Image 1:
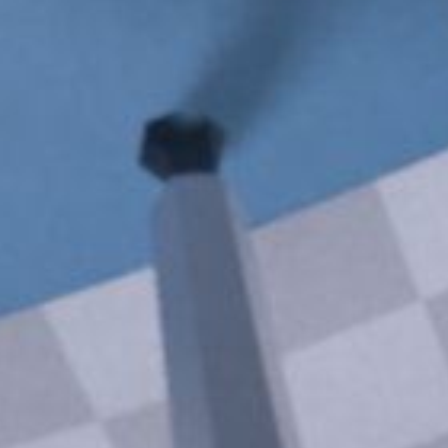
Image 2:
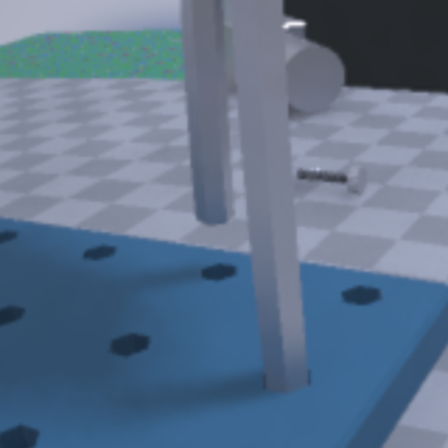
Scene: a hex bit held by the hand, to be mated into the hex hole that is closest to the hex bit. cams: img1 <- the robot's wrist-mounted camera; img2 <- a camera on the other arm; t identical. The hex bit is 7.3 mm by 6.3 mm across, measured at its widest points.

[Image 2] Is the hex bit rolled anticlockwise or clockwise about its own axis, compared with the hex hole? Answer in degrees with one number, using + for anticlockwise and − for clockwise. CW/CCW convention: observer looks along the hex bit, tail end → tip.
-21.7
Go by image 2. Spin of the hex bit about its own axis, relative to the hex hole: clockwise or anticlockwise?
Clockwise
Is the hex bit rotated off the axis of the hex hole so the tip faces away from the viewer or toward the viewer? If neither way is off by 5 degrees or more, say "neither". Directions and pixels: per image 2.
neither
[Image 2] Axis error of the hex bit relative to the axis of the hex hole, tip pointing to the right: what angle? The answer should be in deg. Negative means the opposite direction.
-1.5
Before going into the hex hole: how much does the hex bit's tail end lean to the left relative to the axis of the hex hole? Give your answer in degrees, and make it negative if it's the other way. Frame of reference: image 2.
-1.5
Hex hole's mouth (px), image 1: (181, 148)
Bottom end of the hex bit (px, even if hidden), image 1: (195, 208)
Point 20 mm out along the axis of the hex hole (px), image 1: (202, 254)
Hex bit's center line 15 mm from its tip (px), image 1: (212, 305)
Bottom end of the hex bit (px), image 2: (215, 219)
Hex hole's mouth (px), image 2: (218, 272)
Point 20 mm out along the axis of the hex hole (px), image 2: (207, 170)
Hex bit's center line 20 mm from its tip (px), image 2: (207, 113)
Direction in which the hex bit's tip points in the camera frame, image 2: [-0.01, 0.89, 0.45]
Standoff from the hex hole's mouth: 10.3 mm
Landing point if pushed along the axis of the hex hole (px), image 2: (221, 269)
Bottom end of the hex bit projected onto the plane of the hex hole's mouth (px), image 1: (185, 157)
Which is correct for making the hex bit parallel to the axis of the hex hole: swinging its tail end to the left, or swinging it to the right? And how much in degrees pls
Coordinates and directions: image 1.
0.5 degrees right
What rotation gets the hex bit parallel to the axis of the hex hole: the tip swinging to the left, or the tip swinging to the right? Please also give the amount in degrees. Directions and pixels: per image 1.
0.5 degrees left
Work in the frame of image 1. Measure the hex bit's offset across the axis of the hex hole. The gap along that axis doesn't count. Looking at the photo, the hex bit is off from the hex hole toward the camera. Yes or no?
No
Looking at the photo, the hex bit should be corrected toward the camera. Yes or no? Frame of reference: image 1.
Yes
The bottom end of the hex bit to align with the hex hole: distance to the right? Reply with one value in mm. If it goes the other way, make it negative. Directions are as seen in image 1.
-0.1
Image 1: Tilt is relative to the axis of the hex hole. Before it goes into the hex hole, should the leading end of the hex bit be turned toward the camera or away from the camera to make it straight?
away
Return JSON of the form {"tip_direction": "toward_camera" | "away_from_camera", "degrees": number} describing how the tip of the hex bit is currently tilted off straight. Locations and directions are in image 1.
{"tip_direction": "toward_camera", "degrees": 1.6}
